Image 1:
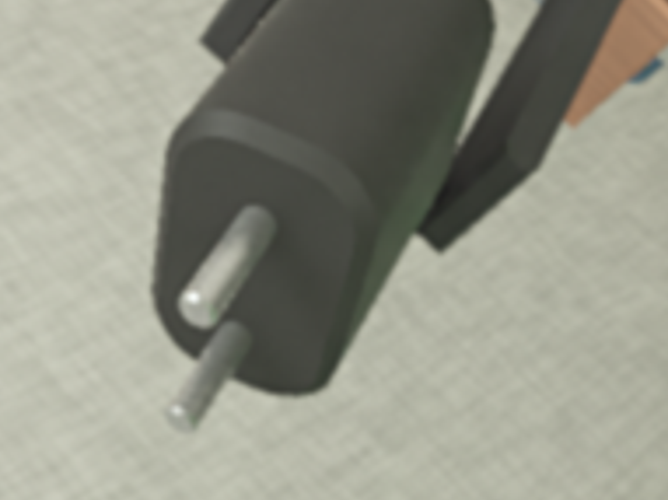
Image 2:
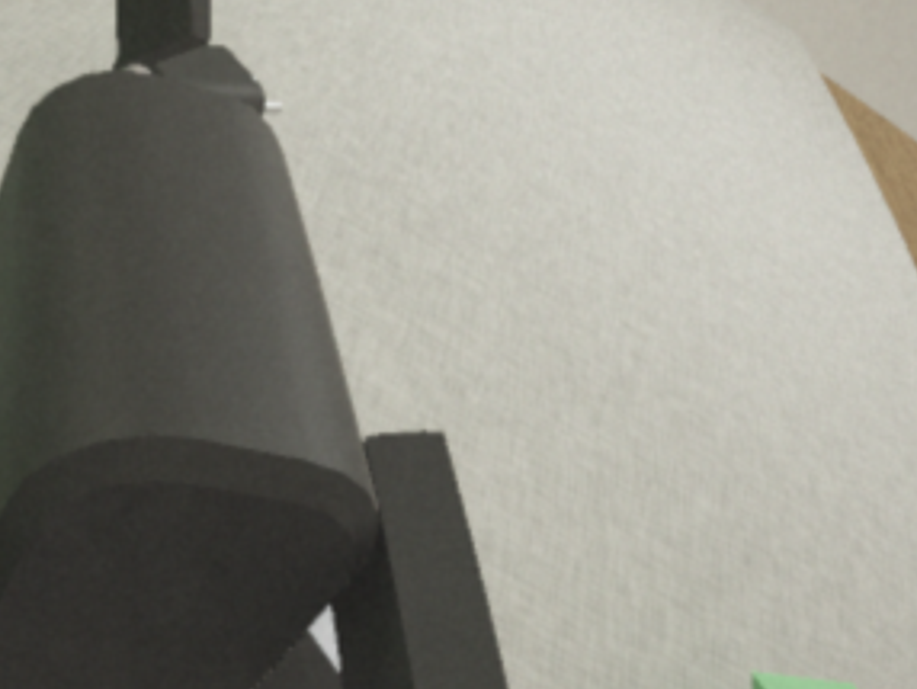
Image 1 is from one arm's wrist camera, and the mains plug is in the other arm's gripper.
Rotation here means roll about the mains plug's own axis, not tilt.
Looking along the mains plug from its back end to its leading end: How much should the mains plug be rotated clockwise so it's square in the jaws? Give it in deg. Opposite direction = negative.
-21.8
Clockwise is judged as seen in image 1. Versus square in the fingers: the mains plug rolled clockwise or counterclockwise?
Counterclockwise
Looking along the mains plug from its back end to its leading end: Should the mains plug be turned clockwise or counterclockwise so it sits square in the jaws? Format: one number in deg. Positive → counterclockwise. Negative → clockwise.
21.8
